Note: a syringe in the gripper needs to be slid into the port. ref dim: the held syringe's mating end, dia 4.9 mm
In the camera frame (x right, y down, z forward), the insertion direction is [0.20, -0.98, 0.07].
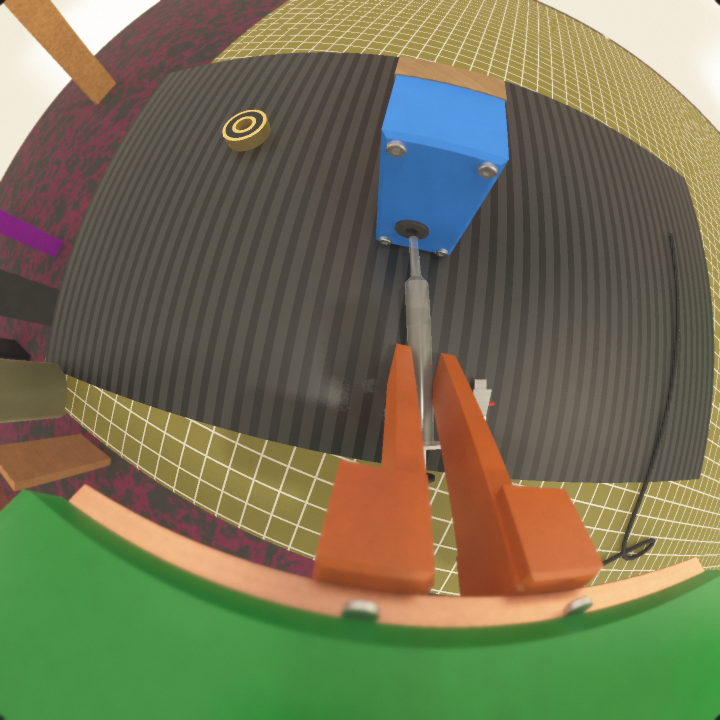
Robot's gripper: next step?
Tilt the syringe's back end 12° left, pivoting on its tip. Shift the syringe 1 mm left and 2 mm to the near side. Then push it straight in.
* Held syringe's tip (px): [413, 237]
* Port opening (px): [411, 231]
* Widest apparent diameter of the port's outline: 14 px
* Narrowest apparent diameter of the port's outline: 6 px
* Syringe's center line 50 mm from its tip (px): [419, 342]
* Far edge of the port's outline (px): [411, 234]
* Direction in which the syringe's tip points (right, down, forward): [-0.02, -1.00, 0.07]
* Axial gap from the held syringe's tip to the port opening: 2 mm
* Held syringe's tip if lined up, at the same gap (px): [410, 235]
